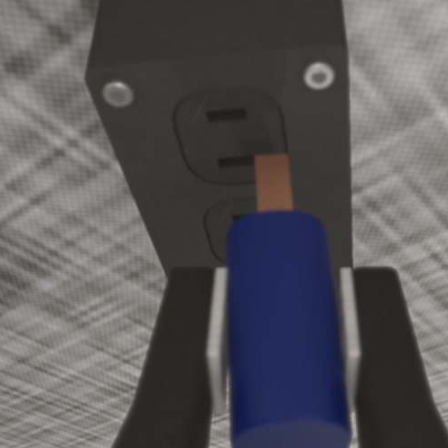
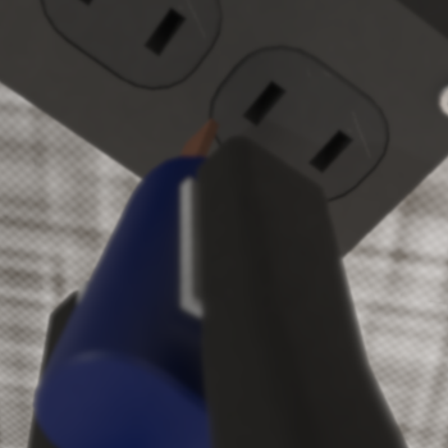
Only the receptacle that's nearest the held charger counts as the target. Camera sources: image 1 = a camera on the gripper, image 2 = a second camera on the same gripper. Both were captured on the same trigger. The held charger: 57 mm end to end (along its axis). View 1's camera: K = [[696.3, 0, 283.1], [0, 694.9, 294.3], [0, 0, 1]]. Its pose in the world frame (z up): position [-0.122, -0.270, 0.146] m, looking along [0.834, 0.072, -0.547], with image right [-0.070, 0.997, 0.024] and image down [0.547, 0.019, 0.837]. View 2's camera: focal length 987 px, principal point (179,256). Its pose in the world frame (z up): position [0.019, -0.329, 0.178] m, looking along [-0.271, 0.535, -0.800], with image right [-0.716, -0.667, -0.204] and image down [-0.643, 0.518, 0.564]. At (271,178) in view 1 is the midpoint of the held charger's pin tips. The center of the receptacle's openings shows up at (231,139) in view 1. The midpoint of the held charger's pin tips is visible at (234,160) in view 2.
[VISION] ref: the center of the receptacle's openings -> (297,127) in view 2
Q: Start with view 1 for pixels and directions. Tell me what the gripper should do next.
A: Swing the held charger's rear end 2 degrees left, pivoting on its tip. Turn it 6 degrees counterclockwise, as seen from its rear end. Shift the held charger 0.79 cm left and 0.44 cm towards the camera. Then slide it straight in.
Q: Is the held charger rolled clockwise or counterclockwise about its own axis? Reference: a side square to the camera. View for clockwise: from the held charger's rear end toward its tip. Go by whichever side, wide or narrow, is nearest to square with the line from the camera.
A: clockwise
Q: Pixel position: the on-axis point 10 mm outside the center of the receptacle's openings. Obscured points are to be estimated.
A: (231,176)
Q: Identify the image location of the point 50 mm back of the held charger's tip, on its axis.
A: (288,408)
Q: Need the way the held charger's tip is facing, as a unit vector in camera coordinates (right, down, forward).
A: [-0.06, -0.83, 0.55]
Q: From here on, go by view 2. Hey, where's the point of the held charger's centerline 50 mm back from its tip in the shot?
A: (151,391)
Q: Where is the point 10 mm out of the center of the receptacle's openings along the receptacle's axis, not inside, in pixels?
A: (290,159)
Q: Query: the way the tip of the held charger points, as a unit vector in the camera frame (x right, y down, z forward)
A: [0.23, -0.59, 0.78]
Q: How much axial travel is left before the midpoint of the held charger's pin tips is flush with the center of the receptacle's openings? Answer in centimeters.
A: 0.64 cm
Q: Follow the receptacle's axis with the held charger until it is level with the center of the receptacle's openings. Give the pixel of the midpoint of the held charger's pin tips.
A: (241,140)
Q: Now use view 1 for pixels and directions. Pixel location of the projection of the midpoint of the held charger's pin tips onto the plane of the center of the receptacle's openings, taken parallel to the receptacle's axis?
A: (271,155)
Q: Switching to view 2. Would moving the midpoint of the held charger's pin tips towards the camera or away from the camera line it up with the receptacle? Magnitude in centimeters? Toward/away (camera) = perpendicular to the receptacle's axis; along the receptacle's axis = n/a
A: towards, 0.46 cm
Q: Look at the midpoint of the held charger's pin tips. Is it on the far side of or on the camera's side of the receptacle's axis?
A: far side
